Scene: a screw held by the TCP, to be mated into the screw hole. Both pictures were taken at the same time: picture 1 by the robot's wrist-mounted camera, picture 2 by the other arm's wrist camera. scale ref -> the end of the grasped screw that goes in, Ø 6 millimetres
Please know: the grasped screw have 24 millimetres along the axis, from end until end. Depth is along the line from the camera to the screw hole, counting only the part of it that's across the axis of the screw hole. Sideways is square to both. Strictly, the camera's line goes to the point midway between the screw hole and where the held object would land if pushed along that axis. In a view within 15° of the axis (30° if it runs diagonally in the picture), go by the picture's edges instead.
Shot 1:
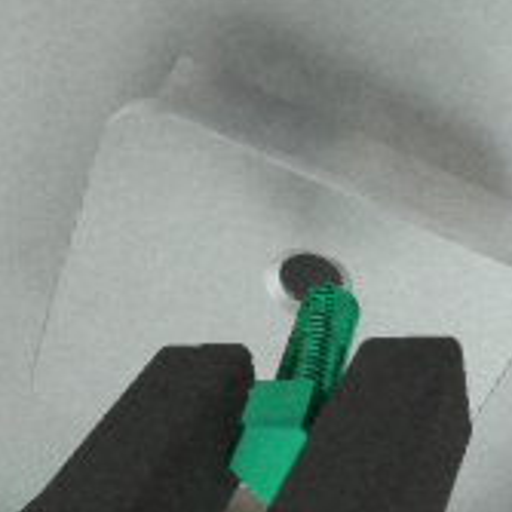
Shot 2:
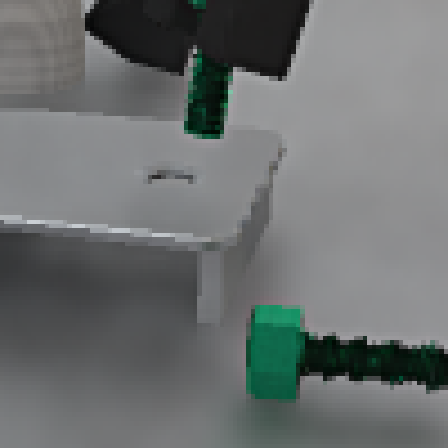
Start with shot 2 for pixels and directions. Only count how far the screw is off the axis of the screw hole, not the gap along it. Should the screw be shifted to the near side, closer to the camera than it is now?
No
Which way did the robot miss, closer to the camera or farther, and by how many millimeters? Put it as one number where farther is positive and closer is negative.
-3 mm
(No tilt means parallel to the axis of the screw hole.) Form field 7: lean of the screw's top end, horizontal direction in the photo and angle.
Right, 7°
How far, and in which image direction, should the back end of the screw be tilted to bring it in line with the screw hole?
7° to the left
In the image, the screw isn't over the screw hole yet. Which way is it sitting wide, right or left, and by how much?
Right, 4 mm
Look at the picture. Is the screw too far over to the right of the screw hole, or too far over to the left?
right
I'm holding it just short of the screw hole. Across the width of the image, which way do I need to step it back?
To the left.
